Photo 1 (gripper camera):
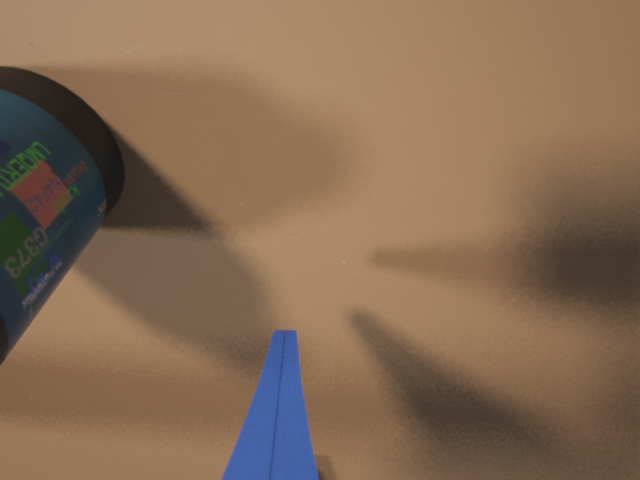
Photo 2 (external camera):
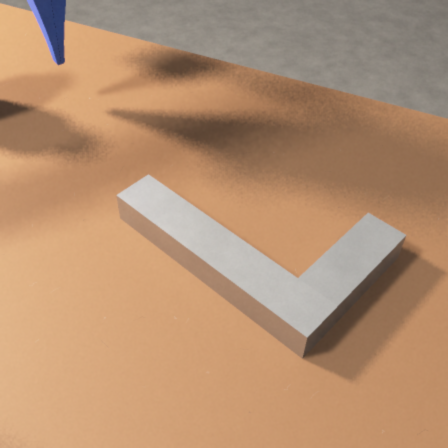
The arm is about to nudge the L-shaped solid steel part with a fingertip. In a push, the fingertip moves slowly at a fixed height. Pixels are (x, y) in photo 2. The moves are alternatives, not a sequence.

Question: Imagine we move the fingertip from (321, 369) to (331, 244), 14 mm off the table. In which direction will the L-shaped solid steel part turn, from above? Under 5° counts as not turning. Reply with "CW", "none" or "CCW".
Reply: CCW

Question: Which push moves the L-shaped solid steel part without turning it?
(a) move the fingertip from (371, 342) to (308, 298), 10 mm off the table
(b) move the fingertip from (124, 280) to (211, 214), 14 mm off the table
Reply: (a)

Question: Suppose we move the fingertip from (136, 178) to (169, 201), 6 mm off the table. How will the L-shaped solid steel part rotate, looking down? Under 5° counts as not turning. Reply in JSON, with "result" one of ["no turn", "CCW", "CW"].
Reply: {"result": "no turn"}
